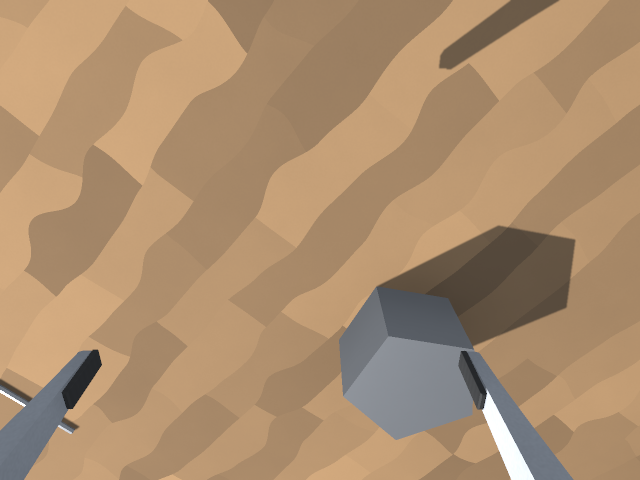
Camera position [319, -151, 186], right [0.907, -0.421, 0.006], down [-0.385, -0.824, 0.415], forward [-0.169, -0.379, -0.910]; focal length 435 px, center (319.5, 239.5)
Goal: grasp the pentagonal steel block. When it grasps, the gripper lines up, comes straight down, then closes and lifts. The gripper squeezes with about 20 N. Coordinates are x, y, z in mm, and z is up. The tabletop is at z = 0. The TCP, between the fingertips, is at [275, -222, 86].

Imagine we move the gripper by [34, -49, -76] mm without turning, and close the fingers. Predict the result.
It slips out as the fingers close.
